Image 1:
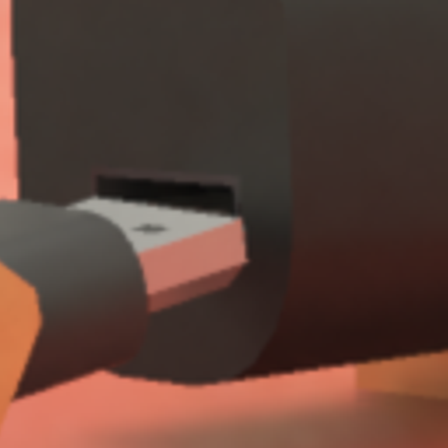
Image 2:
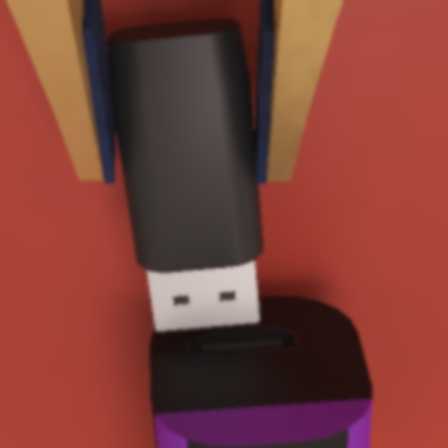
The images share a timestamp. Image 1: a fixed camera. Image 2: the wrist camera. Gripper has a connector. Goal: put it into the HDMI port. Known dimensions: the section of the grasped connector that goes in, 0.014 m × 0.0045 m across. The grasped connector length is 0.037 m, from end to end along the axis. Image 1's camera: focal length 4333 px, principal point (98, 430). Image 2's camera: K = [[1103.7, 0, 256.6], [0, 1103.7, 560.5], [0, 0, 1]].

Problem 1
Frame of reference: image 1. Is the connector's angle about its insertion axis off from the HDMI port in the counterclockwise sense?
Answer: No.
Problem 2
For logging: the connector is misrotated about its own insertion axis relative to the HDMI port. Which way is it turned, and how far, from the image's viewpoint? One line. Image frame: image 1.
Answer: clockwise 3 degrees
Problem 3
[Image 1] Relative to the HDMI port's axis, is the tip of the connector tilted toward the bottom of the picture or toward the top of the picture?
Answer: up
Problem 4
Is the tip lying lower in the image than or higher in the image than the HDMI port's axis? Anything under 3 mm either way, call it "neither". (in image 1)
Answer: neither
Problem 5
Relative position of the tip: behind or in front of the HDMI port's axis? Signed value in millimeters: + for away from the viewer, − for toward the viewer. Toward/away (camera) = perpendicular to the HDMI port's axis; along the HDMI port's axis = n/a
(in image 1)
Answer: -4.3
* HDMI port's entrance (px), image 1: (165, 218)
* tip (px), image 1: (173, 242)
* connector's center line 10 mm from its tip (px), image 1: (51, 282)
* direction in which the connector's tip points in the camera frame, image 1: [0.76, -0.27, 0.59]
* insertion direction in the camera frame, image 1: [0.80, -0.12, 0.58]
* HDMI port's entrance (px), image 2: (242, 340)
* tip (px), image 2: (208, 320)
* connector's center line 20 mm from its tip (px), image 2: (190, 173)
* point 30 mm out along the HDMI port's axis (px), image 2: (233, 126)
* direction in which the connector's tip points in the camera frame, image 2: [0.08, 0.80, 0.60]
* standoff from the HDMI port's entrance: 2.8 mm
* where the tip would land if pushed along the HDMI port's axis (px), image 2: (209, 338)
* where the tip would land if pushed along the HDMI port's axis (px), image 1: (209, 238)
